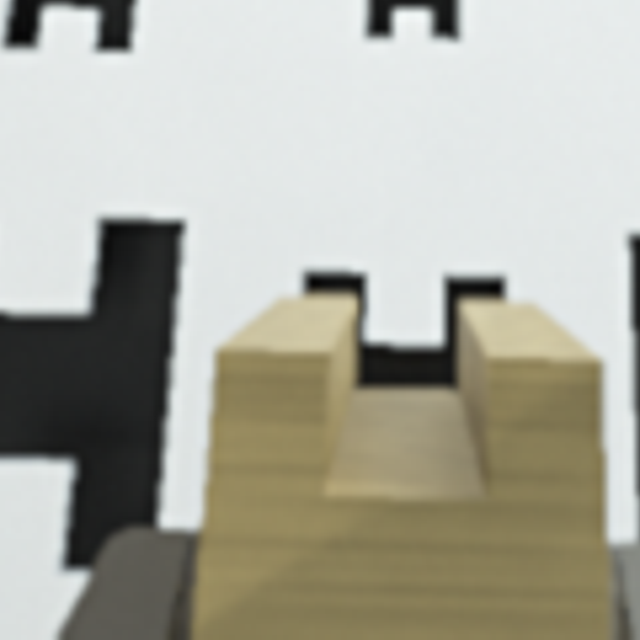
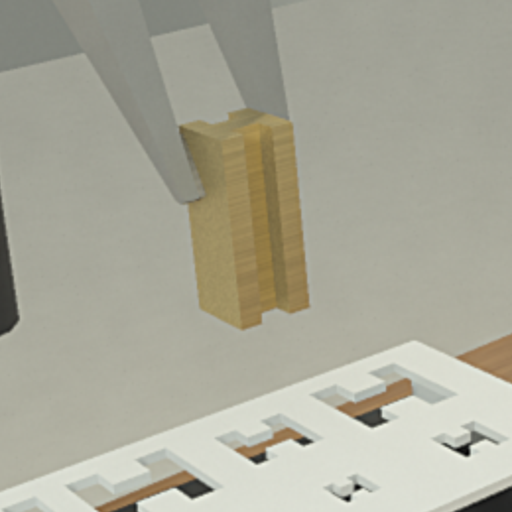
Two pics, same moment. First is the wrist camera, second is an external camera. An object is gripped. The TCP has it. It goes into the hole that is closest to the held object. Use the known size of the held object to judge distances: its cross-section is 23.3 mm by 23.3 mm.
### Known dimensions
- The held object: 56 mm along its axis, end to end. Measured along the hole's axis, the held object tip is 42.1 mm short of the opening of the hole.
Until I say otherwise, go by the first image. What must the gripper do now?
It's lined up and straight, so push it straight in.
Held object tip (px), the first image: (404, 453)
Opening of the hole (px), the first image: (402, 396)
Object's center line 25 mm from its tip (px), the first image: (403, 503)
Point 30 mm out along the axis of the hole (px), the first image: (400, 434)
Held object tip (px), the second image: (254, 308)
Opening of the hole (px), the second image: (269, 438)
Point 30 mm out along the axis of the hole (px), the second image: (259, 346)
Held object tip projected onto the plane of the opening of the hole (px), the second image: (268, 438)
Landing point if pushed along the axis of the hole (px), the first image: (405, 397)

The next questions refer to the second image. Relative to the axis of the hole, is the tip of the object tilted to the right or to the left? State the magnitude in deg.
0 degrees
